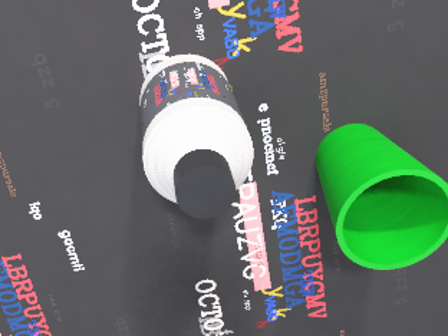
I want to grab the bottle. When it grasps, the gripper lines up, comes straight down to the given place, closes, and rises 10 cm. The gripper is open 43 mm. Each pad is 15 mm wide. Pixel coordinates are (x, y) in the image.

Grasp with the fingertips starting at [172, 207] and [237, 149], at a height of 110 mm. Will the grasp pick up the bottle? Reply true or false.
true
